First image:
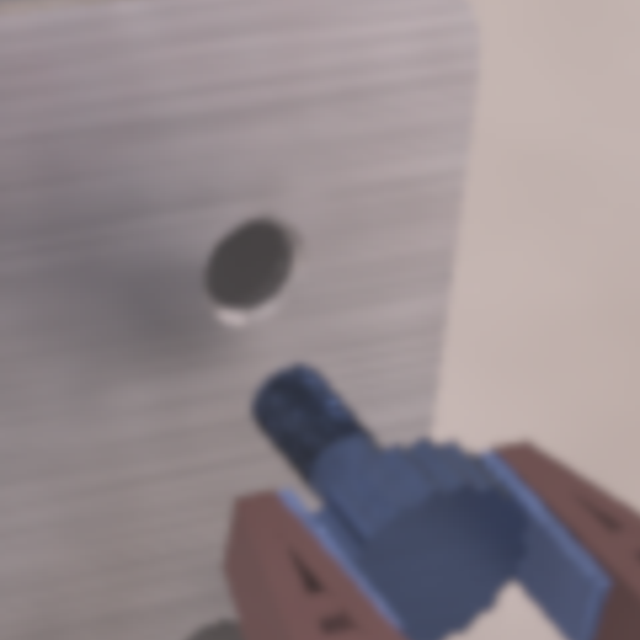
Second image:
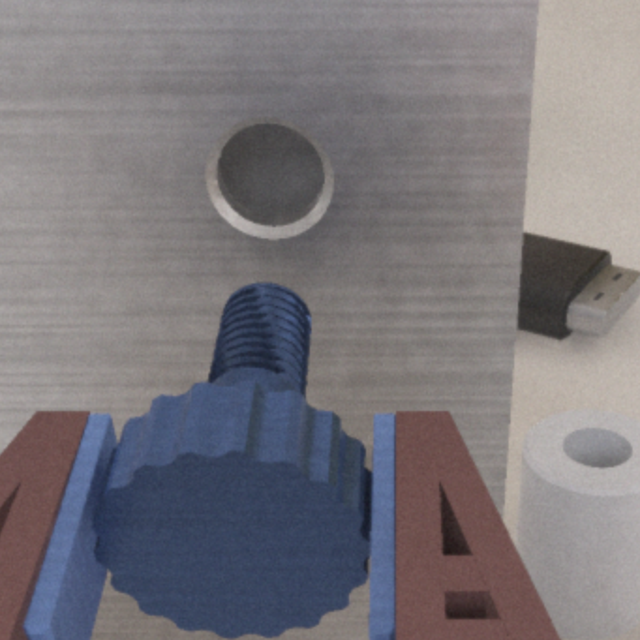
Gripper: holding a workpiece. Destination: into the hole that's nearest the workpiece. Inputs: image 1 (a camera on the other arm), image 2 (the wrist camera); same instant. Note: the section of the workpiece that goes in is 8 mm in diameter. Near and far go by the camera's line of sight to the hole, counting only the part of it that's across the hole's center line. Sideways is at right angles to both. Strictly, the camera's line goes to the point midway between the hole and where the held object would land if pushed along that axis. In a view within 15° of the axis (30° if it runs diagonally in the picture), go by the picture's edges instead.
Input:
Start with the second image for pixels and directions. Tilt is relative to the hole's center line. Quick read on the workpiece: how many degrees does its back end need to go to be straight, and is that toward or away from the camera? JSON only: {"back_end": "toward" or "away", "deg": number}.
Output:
{"back_end": "toward", "deg": 8}

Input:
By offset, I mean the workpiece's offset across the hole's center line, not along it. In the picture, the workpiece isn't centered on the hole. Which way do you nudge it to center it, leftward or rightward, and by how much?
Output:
Leftward, 2.3 mm

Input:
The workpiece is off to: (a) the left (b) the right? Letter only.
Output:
b

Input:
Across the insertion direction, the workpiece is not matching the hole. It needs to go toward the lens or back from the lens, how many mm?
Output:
Toward the lens, 9.1 mm.

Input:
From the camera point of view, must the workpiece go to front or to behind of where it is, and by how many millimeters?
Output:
To front, 9.1 mm

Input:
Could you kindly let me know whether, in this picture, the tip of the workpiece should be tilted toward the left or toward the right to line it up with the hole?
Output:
The tip should be tilted toward the right.
